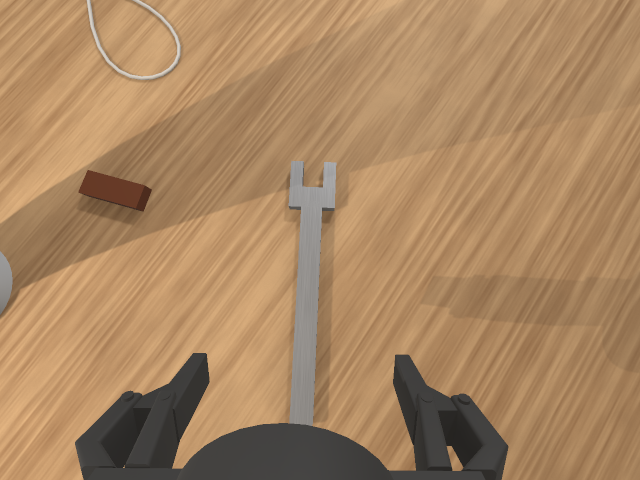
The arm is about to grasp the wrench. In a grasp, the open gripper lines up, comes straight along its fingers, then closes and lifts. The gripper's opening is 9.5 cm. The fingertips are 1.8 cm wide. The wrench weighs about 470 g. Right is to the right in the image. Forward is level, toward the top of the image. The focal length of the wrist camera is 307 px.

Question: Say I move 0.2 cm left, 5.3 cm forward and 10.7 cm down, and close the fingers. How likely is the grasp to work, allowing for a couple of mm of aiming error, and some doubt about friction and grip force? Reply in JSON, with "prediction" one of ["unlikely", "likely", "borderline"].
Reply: {"prediction": "borderline"}

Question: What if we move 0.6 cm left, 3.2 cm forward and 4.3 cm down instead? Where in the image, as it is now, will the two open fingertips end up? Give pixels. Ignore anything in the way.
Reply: (225, 301) and (367, 302)

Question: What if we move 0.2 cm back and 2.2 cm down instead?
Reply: (221, 362) and (385, 364)

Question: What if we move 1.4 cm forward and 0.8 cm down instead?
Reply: (215, 338) and (389, 339)

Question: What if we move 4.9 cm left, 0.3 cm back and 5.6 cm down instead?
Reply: (166, 353) and (303, 354)

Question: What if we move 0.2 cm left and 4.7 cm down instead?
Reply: (231, 351) and (374, 352)

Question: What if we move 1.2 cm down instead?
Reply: (216, 362) and (388, 364)

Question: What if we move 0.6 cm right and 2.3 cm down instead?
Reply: (232, 358) and (394, 359)

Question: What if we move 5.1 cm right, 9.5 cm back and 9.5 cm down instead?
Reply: (312, 468) and (436, 469)
